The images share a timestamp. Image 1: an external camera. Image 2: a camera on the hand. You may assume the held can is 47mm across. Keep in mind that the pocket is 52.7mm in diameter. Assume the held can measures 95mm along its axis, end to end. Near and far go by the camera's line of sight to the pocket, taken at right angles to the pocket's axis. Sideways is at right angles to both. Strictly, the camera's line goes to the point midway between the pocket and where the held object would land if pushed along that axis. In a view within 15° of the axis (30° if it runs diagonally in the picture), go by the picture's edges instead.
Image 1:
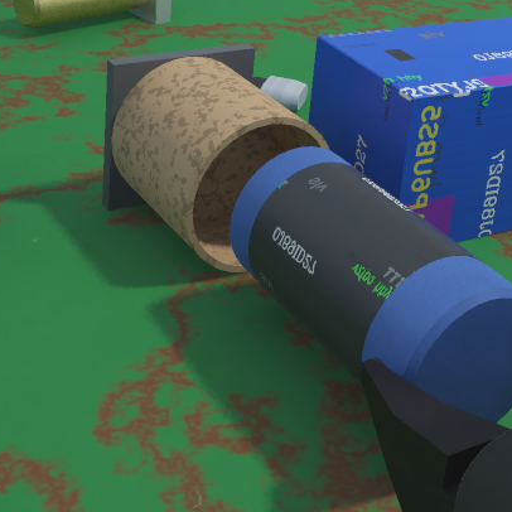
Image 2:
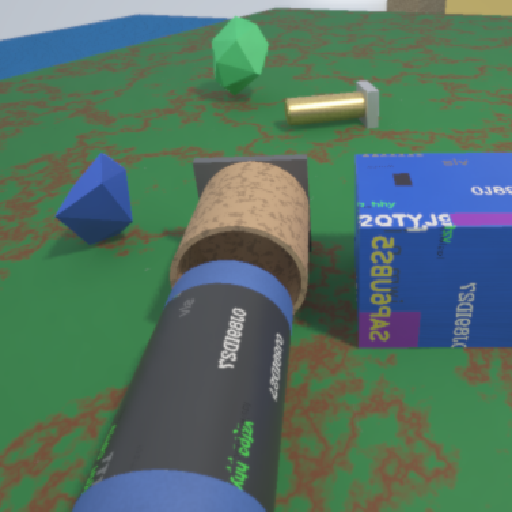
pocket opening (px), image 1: (262,196)
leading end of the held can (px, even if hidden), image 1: (291,210)
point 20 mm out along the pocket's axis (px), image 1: (293,222)
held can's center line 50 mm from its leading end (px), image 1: (378,286)
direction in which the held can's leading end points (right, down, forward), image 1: [-0.53, -0.34, 0.78]
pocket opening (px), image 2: (239,283)
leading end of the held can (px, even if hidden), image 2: (232,306)
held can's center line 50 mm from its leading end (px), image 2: (201,426)
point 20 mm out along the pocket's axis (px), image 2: (231,317)
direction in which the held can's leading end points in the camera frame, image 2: [-0.01, -0.46, 0.89]
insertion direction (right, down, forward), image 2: [-0.04, -0.47, 0.88]
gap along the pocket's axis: 17.3 mm
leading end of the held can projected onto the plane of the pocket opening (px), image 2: (239,277)
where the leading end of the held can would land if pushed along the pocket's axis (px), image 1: (264,188)
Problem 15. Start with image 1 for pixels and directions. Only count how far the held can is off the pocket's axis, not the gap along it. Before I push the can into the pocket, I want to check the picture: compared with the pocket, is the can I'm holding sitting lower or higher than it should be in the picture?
higher
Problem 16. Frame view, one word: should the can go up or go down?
down
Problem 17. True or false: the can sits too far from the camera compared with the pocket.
False
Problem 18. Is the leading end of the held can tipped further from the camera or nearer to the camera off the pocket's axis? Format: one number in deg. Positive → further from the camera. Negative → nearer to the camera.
1
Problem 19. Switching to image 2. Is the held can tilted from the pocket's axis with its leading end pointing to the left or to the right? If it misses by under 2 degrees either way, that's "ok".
ok
